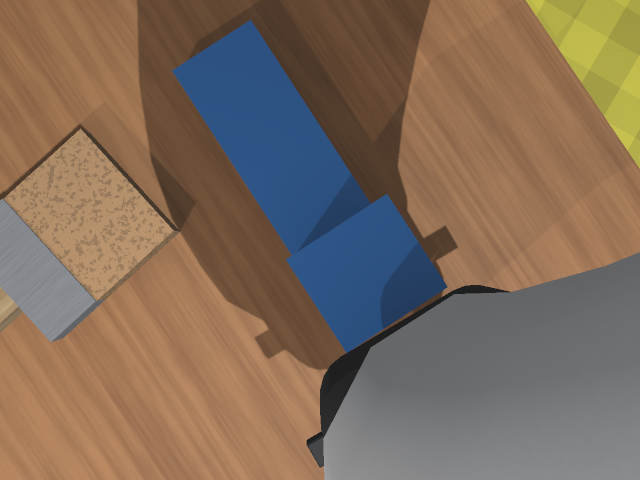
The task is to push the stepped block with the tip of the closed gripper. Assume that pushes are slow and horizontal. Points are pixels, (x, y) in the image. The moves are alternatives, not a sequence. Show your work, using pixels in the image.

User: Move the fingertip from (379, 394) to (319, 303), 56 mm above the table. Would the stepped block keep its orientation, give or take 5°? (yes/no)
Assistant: Center of mass: (329, 224)
Looking along the push, its line passes 19 mm left of the center of mass.
Pushing on the left turns it clockwise.
Answer: no

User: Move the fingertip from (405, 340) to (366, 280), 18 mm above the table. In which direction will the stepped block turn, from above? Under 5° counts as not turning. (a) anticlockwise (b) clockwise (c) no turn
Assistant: Center of mass: (329, 224)
The line of the push goes through the center of mass.
That leaves almost no lever to turn it.
Answer: c

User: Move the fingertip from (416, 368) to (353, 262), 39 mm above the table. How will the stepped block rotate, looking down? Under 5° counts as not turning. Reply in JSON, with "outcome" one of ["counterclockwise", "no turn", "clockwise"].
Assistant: Center of mass: (329, 224)
The line of the push goes through the center of mass.
That leaves almost no lever to turn it.
Answer: {"outcome": "no turn"}

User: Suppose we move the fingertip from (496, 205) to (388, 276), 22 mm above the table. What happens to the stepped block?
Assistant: Center of mass: (329, 224)
Looking along the push, its line passes 31 mm left of the center of mass.
Pushing on the left turns it clockwise.
Answer: It slides, and turns clockwise by about 25° (seen from above).
